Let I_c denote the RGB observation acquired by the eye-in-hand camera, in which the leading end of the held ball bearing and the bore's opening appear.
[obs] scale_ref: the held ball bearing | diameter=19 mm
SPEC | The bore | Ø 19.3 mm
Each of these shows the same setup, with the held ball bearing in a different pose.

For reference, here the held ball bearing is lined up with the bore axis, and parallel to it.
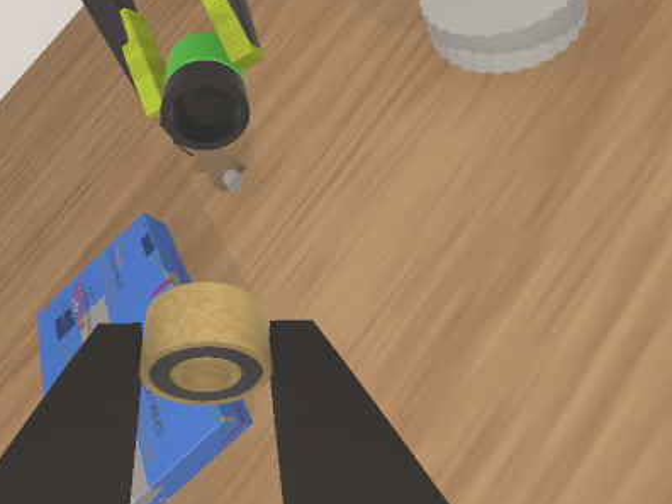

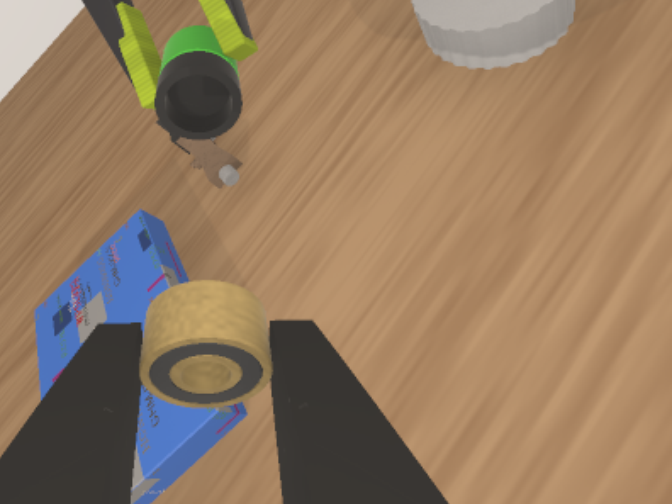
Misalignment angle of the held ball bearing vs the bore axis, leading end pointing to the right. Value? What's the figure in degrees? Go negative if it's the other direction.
0
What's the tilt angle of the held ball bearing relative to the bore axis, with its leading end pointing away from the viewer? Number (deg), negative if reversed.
2
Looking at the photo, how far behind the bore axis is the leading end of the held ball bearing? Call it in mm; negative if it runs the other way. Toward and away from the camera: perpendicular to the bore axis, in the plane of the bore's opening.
1.9
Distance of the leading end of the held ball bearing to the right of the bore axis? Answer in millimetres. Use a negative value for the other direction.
1.9
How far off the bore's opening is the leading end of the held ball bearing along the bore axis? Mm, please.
60.4 mm

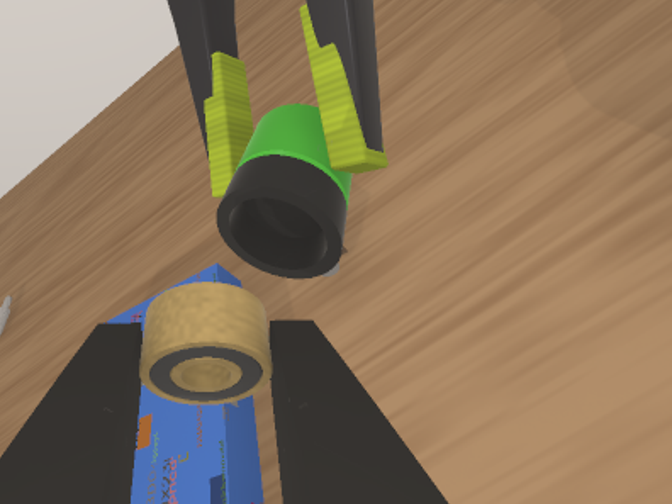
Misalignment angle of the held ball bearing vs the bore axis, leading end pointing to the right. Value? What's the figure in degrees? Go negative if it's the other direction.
-21
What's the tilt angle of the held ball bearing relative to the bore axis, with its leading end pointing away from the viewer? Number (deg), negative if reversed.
4
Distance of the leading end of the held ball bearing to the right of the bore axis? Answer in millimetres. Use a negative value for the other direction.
-6.7
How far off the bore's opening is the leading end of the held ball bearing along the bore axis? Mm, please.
20.3 mm

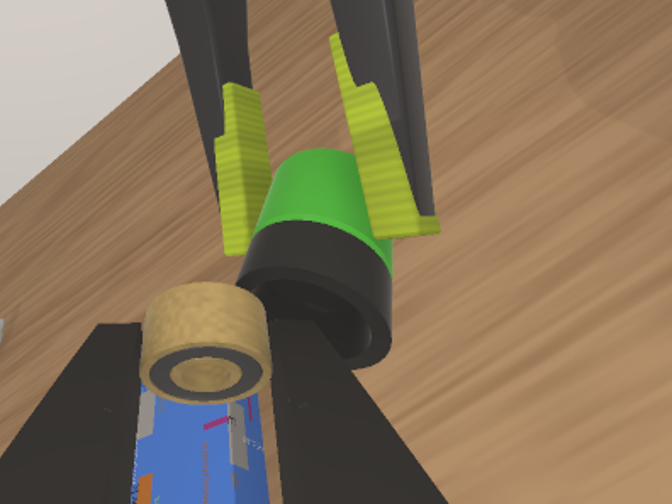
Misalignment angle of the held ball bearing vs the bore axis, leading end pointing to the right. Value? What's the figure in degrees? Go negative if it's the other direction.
-22
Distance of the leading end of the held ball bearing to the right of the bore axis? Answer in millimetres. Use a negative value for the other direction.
-15.0
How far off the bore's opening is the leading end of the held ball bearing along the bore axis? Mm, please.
5.2 mm

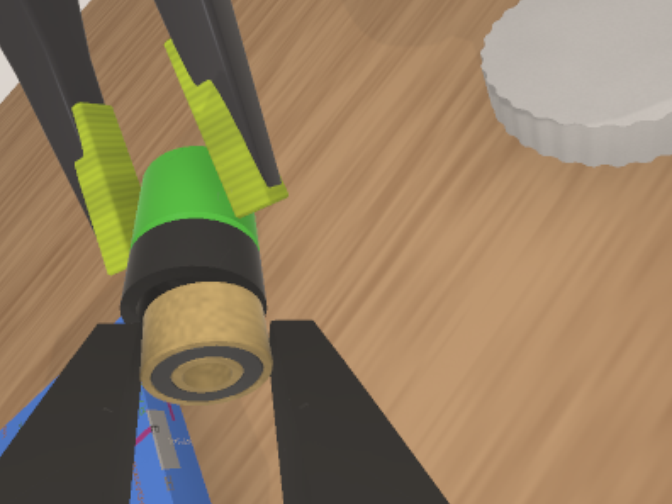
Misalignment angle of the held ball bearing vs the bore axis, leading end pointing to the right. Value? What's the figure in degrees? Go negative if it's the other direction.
-4
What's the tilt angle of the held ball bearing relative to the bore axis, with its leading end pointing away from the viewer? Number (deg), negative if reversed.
0
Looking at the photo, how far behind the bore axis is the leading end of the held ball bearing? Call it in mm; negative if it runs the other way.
-3.2
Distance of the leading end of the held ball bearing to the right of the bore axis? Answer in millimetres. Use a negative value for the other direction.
1.7
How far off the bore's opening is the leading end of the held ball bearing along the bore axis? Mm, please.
3.0 mm

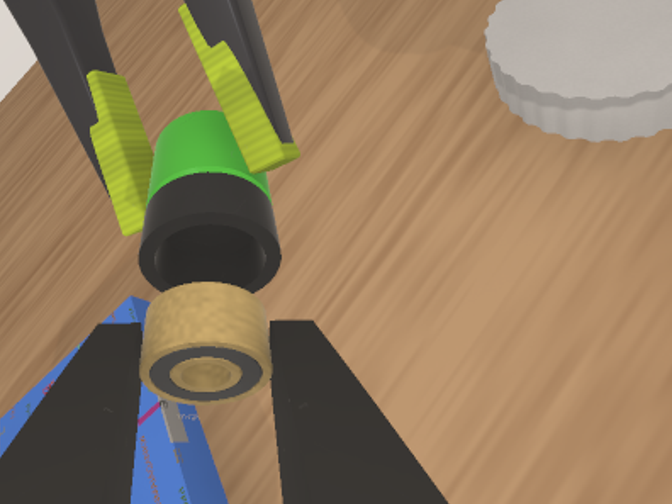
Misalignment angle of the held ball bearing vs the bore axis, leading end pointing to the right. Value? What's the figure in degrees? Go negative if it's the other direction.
0
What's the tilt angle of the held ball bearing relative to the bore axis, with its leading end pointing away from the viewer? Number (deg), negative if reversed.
0
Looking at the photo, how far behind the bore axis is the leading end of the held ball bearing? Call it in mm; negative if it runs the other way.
2.3
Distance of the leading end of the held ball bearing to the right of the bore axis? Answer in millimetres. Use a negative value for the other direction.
-0.8
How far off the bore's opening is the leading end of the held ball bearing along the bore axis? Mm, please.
8.5 mm

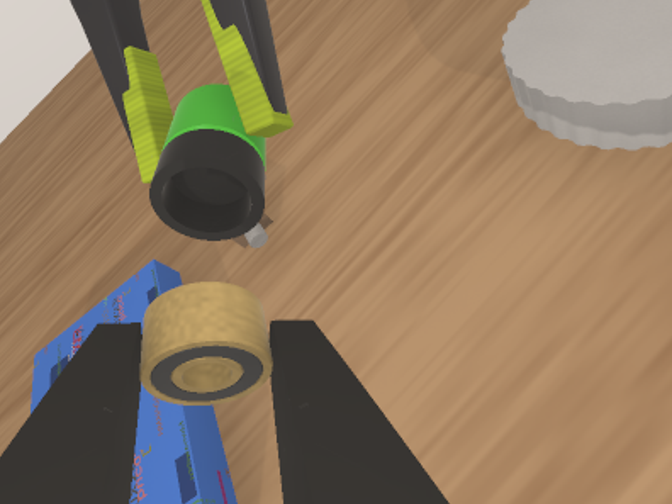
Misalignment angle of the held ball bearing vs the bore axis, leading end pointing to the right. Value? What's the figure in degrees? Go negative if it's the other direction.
-11
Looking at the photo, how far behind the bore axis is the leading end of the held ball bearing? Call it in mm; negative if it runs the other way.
-1.0
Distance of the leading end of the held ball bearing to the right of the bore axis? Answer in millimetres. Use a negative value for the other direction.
2.8
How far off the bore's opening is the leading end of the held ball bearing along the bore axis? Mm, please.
25.5 mm

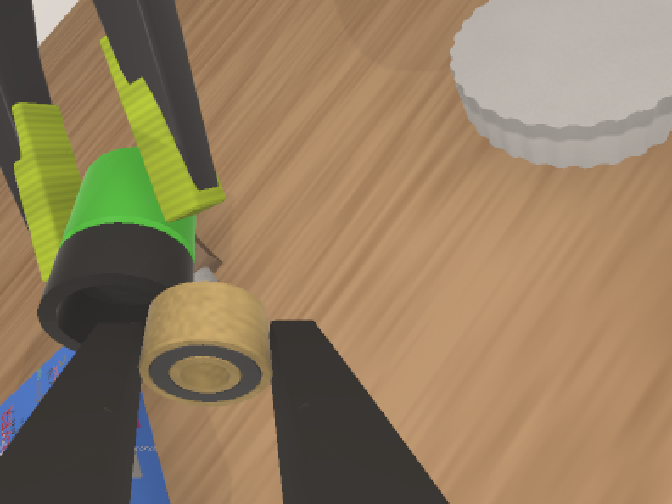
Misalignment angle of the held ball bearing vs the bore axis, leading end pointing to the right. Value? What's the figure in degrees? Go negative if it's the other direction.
3
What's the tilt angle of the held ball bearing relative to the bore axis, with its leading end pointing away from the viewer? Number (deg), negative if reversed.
1
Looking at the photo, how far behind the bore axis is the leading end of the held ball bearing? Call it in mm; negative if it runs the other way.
-3.0
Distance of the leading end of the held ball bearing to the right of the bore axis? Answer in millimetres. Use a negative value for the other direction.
14.5
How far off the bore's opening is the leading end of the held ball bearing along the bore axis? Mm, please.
0.7 mm
